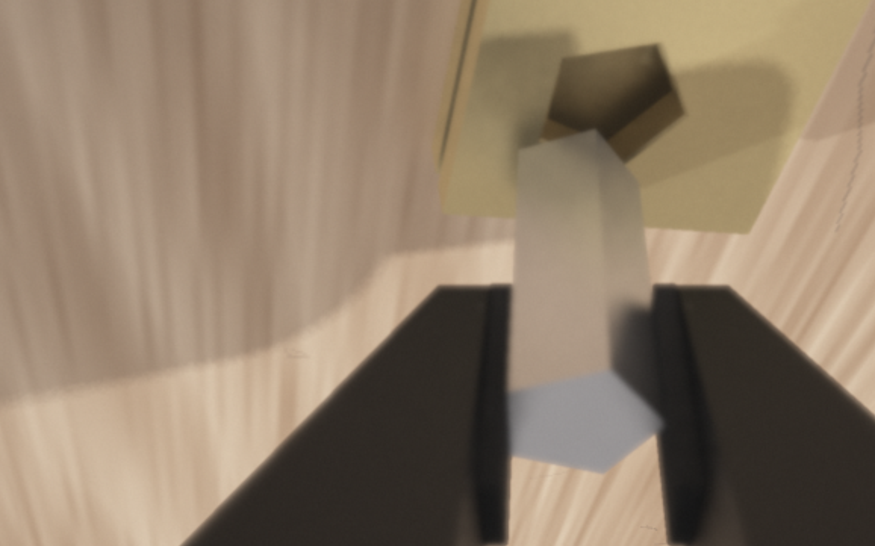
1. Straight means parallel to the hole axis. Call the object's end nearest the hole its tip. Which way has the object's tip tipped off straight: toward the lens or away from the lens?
Away from the lens, by 6°.

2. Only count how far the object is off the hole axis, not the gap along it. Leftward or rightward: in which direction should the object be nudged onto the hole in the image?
Rightward

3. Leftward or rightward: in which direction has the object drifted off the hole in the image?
Leftward

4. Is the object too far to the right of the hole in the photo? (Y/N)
N

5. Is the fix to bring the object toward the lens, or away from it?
Toward the lens, 5.6 mm.

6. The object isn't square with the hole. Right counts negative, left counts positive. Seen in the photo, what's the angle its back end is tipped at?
9°

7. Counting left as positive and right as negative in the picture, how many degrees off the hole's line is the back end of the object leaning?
9°

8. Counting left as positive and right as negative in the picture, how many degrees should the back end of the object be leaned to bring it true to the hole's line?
-9°

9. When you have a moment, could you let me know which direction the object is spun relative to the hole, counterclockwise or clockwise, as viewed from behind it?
Counterclockwise

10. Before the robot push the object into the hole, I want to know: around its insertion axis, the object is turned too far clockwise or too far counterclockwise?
Too far counterclockwise

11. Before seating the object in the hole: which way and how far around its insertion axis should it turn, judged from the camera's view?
clockwise 14°
